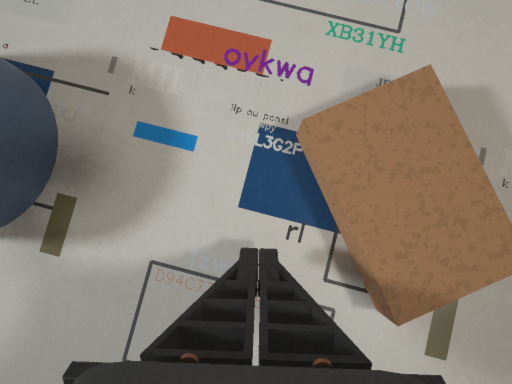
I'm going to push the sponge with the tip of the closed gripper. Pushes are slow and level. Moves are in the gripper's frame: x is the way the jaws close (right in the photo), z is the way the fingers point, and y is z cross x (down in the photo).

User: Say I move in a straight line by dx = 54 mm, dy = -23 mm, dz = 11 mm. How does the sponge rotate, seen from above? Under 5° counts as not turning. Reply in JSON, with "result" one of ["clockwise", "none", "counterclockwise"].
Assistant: {"result": "none"}
